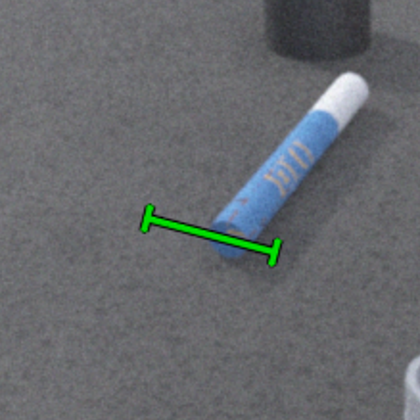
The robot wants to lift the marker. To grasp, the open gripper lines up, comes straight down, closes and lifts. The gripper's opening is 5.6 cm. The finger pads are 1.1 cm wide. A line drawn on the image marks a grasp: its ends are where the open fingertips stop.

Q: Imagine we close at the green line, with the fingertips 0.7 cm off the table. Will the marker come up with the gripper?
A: Yes.
